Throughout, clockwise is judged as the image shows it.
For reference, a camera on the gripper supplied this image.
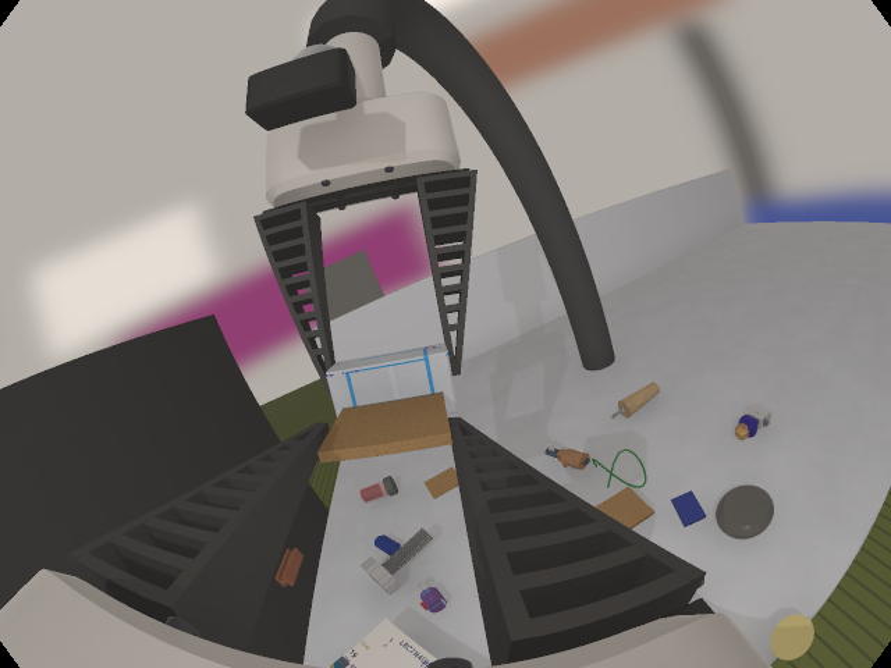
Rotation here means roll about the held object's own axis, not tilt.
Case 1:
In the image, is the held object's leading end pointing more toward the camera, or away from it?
Away
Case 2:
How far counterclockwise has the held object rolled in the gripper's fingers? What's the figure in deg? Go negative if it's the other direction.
7
